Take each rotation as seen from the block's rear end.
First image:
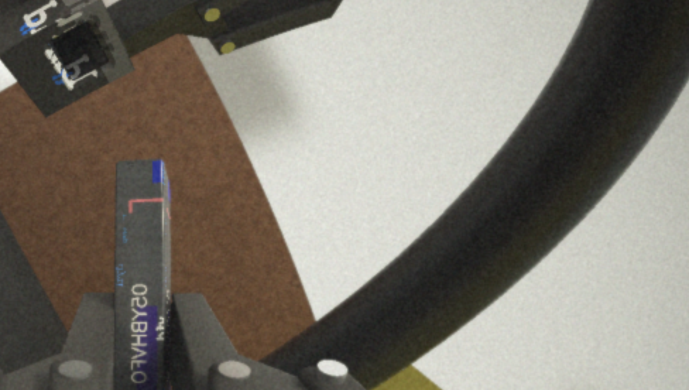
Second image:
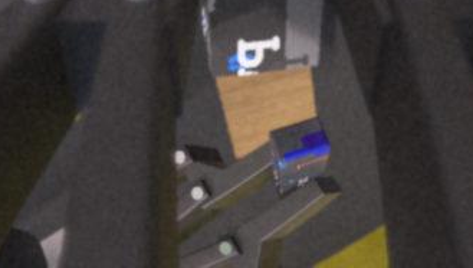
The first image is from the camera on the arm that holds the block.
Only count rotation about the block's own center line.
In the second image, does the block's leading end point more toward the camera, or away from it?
toward

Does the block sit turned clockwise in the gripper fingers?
no
